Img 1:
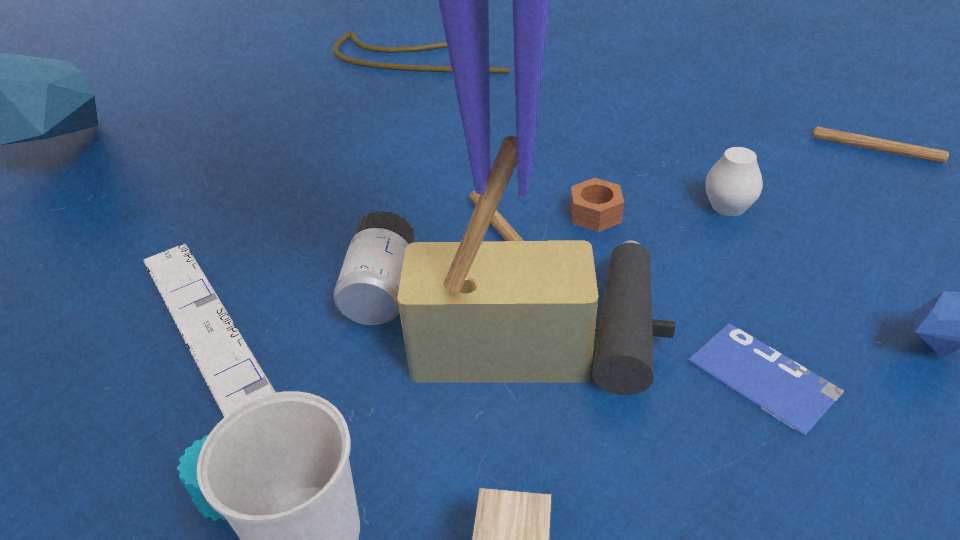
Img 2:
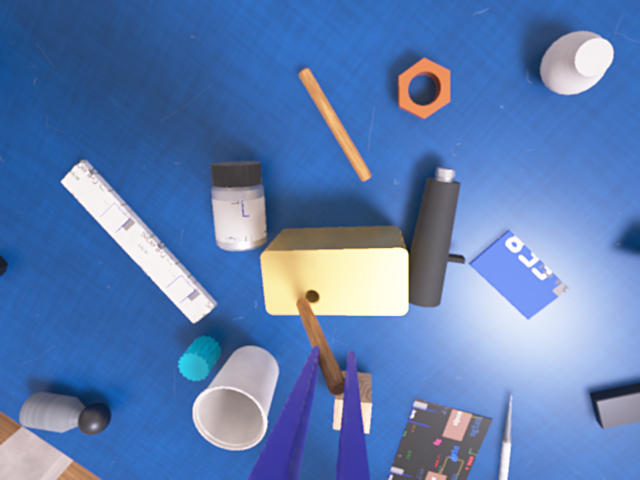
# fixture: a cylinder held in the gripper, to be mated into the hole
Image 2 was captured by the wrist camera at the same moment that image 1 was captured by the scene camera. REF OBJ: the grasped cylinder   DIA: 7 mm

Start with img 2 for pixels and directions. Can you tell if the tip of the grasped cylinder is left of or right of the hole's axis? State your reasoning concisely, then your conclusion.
Leading end at (302, 302), hole at (311, 297)
Gap along the axis ≈ 1.4 mm
Pushed straight in, it lands at (302, 301)
Its miss has a component of 7.2 px left
Scale that way ≈ 1.86 px/mm
Offset = 7.2 / 1.86 = 3.9 mm
Final answer: left

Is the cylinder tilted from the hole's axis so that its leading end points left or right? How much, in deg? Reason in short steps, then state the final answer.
Leading end at (302, 302)
50 mm back along its center line: (324, 356)
If it were straight, that would be at (281, 356)
The difference has a component of 41.0 px right
At about 2.43 px/mm, that's 41.0 / 2.43 = 16.9 mm
Its back end leans asin(16.9 / 50) = 20° that way, so its leading end points left
Final answer: left, 20°

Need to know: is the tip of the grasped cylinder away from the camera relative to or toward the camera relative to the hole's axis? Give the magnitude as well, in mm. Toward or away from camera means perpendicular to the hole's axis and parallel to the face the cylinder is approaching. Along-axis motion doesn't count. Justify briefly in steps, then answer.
Img 2: leading end at (302, 302), hole at (311, 297)
Img 1: leading end at (451, 287), hole at (465, 285)
Let g be the gap along the axis, d the offset away from img 2's camera, and s the offset to the right in img 2
s ≈ -3.9 mm
In img 2 it looks 4.6 mm out along the axis: 0.45 g + 0.89 d + 0.02 s = 4.6
In img 1 it looks -0.4 mm out along the axis: 0.73 g - 0.6 d - 0.32 s = -0.4
Solving: g = 1.5 mm, d = 4.5 mm
Final answer: away, 4.5 mm

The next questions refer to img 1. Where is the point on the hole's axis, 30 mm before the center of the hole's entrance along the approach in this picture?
(461, 224)

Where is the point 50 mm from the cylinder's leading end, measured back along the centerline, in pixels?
(493, 189)

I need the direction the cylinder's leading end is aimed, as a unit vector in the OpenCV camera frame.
[-0.31, 0.68, 0.67]

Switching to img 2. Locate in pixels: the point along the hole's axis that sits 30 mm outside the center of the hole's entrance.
(302, 325)

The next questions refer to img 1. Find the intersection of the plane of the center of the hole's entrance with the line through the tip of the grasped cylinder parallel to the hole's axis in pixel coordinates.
(451, 290)

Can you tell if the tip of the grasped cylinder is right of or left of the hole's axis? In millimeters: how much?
left, 5.5 mm

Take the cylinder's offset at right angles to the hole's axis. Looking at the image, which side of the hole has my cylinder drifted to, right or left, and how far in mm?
Left, 5.5 mm

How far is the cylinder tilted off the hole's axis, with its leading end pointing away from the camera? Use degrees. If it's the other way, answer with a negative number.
5

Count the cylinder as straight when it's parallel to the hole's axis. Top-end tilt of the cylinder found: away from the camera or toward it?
The top end is tilted 5° toward the camera.
